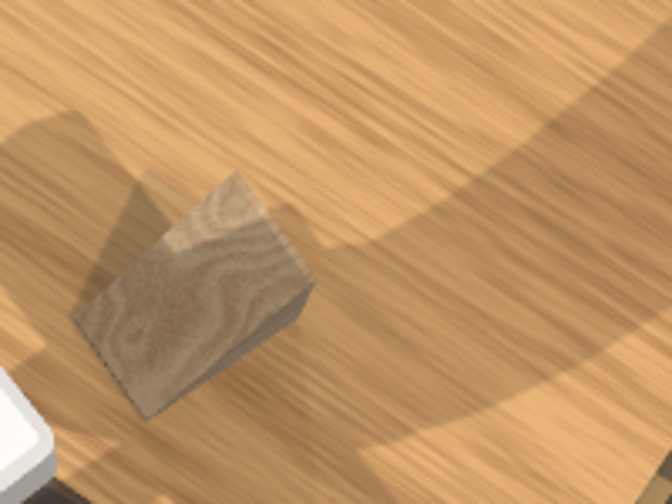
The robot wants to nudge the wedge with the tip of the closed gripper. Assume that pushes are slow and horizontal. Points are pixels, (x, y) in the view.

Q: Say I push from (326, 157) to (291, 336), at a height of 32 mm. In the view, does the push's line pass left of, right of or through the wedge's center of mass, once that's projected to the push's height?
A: Right of it

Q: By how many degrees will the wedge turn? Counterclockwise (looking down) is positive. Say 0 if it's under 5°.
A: -29
